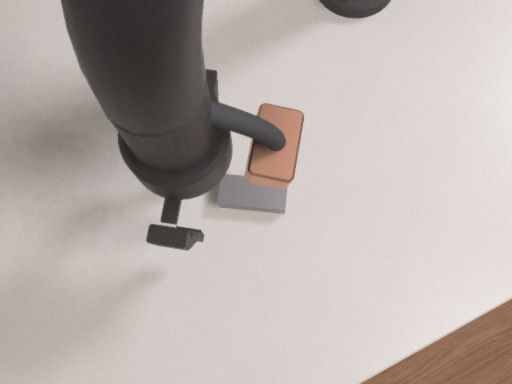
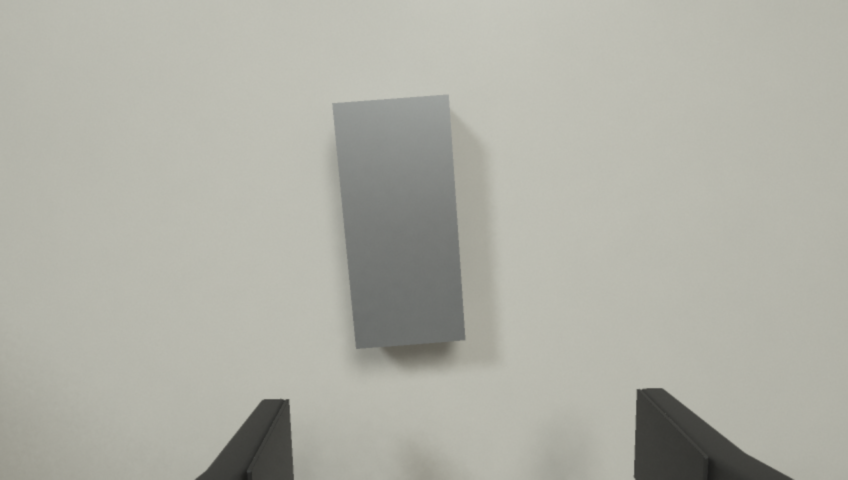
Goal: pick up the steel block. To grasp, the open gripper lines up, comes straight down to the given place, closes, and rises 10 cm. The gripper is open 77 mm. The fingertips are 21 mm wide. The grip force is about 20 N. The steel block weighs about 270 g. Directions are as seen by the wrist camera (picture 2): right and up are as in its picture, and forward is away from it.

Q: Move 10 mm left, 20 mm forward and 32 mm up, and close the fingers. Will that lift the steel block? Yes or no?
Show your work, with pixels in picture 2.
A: Open fingertips: [273, 291] and [567, 283]
Their height above the table: 20 mm
Way in: clear.
Between the pads: nothing. They close 2 mm short of it.
Answer: No
